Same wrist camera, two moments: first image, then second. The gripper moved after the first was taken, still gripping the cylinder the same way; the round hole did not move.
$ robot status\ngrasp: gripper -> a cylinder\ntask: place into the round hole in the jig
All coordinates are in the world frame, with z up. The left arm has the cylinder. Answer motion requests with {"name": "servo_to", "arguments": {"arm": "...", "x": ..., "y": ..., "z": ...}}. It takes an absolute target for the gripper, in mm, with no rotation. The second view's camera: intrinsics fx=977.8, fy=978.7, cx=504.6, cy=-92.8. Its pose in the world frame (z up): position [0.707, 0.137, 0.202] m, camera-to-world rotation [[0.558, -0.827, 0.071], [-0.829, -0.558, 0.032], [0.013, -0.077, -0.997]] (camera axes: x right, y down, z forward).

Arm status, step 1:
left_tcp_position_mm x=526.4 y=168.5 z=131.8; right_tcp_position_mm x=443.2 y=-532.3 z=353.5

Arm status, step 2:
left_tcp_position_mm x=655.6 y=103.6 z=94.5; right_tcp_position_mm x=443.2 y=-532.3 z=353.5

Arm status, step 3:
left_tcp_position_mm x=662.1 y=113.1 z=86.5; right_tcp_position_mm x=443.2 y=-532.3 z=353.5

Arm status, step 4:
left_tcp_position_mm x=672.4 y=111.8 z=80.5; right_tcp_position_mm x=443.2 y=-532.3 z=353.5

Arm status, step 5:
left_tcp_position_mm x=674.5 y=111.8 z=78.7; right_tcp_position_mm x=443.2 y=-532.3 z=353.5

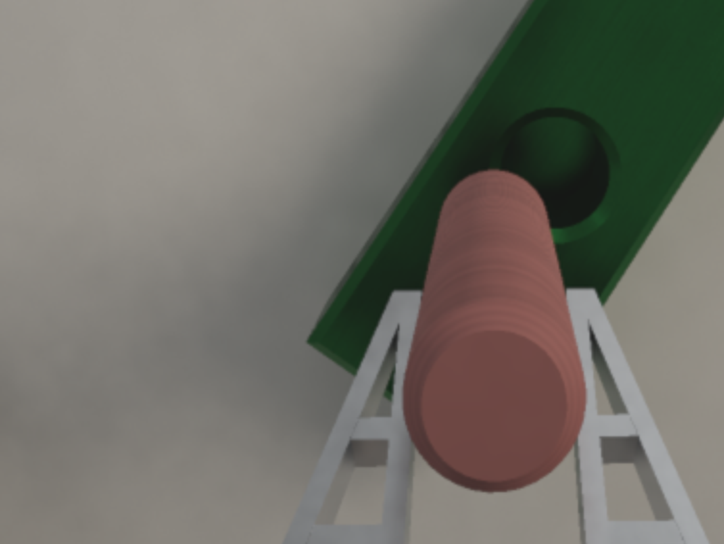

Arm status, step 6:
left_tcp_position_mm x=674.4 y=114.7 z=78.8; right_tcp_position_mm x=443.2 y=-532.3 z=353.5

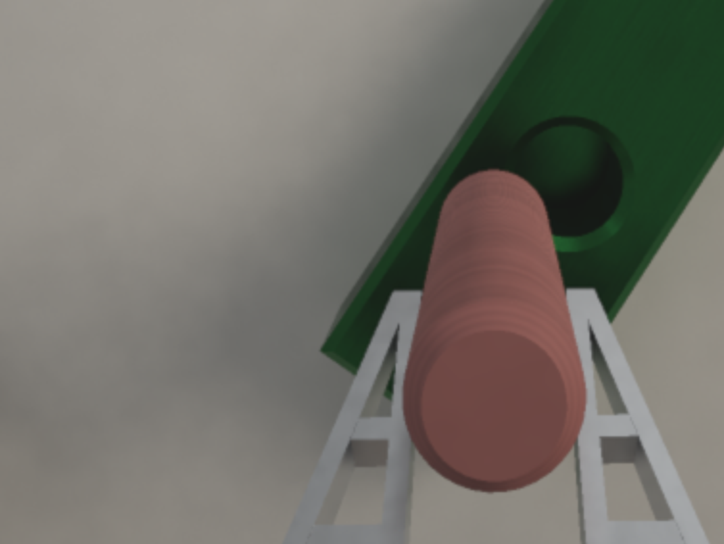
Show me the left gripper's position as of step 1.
x=526.4 y=168.5 z=131.8

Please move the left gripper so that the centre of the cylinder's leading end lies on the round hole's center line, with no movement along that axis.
{"name": "servo_to", "arguments": {"arm": "left", "x": 685.1, "y": 105.7, "z": 78.8}}
